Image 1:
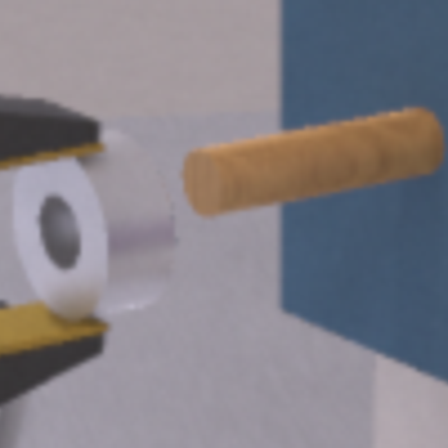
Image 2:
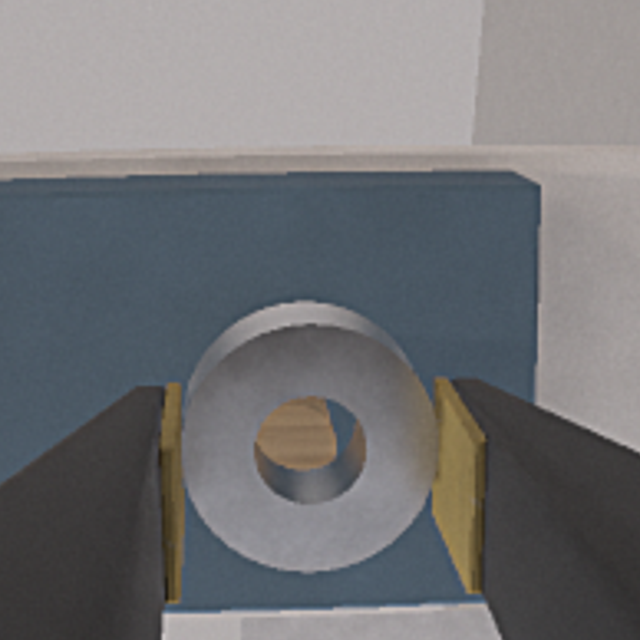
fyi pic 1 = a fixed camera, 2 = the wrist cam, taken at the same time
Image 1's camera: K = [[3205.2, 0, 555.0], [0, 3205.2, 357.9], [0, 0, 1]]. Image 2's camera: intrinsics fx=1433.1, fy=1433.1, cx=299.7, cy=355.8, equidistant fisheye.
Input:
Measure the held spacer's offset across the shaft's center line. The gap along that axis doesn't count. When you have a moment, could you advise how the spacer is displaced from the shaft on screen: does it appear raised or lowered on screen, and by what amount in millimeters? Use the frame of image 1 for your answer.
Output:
Lowered, 3.1 mm
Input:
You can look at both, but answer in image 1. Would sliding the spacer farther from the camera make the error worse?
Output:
No
